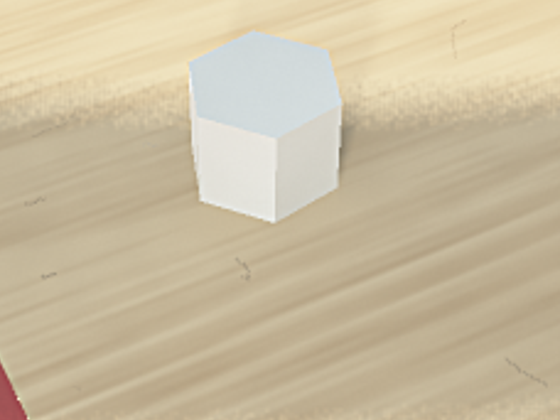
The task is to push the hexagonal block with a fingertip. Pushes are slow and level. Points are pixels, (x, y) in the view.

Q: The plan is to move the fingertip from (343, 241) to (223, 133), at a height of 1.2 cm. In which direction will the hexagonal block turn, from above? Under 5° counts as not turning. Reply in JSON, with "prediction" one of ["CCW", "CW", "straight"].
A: {"prediction": "CW"}
